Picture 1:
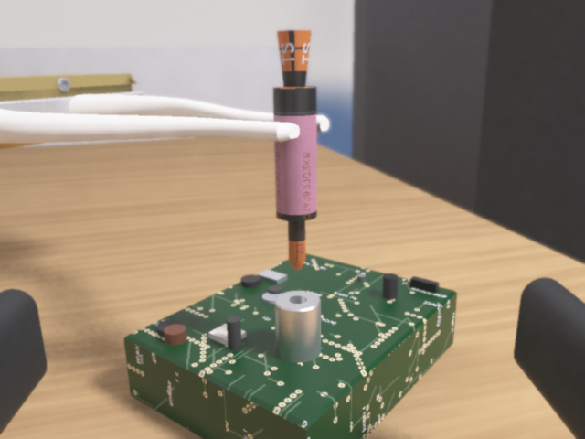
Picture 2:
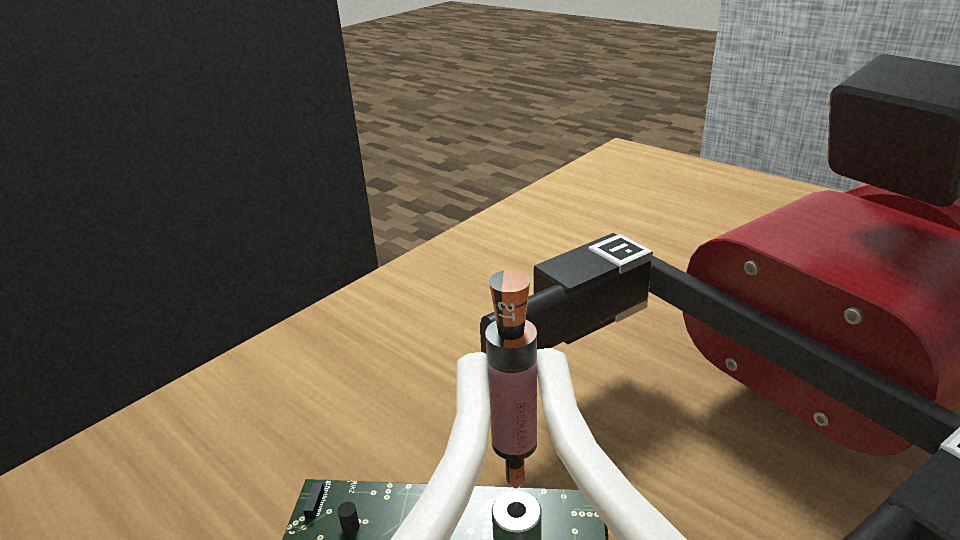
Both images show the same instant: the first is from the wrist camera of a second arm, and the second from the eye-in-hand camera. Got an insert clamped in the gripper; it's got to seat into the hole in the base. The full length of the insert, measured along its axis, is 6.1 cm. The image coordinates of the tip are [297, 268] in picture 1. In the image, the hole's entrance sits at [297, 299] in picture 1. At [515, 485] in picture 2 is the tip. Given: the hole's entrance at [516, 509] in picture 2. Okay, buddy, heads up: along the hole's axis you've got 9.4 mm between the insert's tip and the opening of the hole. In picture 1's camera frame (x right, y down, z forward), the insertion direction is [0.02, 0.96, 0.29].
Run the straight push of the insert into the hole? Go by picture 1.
Yes. It's lined up and straight, so guide it straight in.
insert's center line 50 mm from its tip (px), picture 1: [294, 78]
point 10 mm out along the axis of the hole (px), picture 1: [297, 266]
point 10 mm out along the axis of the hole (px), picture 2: [515, 483]
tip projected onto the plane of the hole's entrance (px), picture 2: [516, 509]
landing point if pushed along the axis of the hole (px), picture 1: [297, 299]
